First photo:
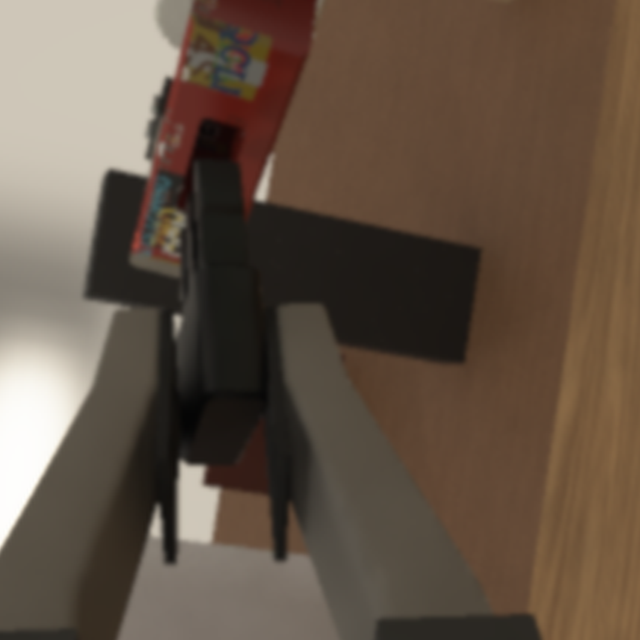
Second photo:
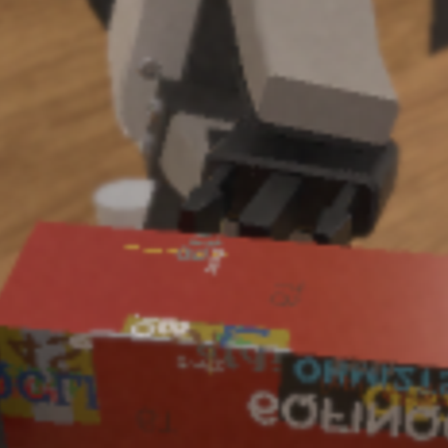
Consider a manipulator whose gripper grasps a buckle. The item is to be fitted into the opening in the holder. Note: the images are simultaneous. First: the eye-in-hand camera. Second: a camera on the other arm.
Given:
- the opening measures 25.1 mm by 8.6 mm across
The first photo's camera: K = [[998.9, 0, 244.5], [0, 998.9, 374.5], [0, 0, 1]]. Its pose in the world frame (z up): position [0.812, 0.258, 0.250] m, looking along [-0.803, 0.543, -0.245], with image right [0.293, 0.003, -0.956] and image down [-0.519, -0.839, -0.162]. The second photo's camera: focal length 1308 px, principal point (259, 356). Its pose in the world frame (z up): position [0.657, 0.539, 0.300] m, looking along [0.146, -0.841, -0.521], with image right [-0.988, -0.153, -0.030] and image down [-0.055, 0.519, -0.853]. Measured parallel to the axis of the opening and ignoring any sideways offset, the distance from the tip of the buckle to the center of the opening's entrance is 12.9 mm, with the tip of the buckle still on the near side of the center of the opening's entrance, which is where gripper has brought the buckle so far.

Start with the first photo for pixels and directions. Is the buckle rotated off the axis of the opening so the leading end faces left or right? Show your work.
Leading end at (208, 199)
30 mm back along its center line: (217, 350)
If it were straight, that would be at (179, 334)
The difference has a component of 40.7 px right
At about 6.25 px/mm, that's 40.7 / 6.25 = 6.5 mm
Its rear end leans asin(6.5 / 30) = 13° that way, so its leading end points left
=> Left
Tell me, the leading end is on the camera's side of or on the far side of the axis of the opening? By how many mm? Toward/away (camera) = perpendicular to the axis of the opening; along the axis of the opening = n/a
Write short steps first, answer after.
The first photo: leading end at (208, 199), opening at (209, 171)
The second photo: leading end at (252, 246), opening at (282, 302)
Let g be the gap along the axis, d the offset away from the first photo's camera, and s the offset to the right in the first photo
s ≈ 0.8 mm
In the first photo it looks 4.7 mm out along the axis: 0.7 g + 0.72 d = 4.7
In the second photo it looks -5.8 mm across the axis (right is positive): 1.0 d + 0.1 s = -5.8
Solving: g = 12.8 mm, d = -5.9 mm
=> 5.9 mm to the camera's side
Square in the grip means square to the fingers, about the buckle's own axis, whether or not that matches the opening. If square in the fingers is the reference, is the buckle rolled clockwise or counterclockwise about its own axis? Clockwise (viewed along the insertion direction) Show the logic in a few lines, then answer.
Across its leading end, its midline runs from (186, 198) to (229, 201)
Square in the fingers, that would run from (186, 200) to (229, 198)
So it's rolled about 10° clockwise
=> Clockwise
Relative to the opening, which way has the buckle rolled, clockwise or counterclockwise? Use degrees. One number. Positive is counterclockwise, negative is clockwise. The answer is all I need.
3
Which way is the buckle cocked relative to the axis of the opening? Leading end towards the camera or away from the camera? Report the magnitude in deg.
7 deg towards
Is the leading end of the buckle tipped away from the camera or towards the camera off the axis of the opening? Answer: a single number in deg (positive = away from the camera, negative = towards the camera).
-7
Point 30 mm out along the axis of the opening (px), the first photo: (183, 294)
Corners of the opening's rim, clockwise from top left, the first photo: (201, 115), (248, 129), (216, 221), (174, 210)
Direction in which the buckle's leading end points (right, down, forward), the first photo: [-0.07, -0.89, 0.45]
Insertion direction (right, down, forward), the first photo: [0.13, -0.81, 0.57]
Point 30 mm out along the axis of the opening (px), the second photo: (309, 183)
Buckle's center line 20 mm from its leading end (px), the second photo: (284, 200)
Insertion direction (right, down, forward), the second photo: [-0.15, 0.63, -0.76]
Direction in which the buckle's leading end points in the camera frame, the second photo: [-0.24, 0.43, -0.87]
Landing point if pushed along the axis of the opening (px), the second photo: (237, 301)
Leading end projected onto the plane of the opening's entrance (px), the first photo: (218, 149)
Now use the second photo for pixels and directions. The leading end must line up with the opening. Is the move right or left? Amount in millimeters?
5.8 mm right
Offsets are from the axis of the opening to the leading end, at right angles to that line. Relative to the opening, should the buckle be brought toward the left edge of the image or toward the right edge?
It should be brought toward the right edge.
